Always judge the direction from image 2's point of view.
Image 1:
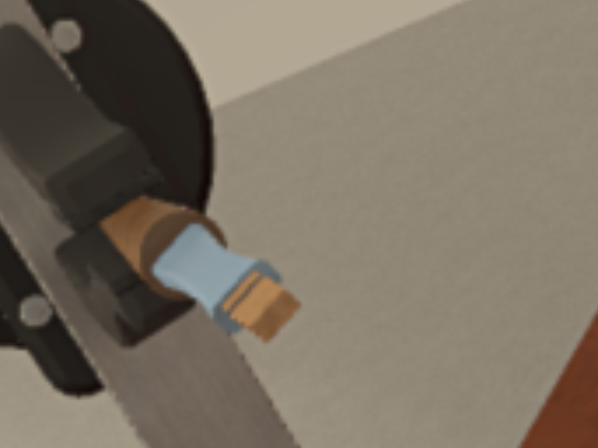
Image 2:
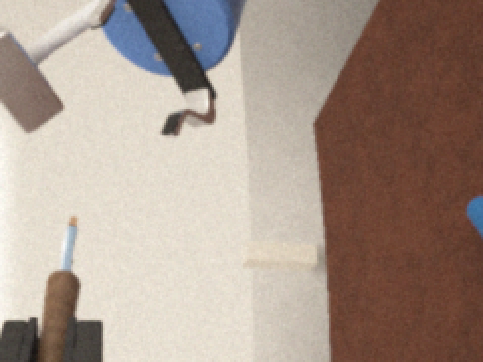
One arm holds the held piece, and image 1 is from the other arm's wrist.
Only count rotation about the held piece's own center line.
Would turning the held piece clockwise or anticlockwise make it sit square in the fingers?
Anticlockwise

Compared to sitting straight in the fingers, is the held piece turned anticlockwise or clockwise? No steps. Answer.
Clockwise
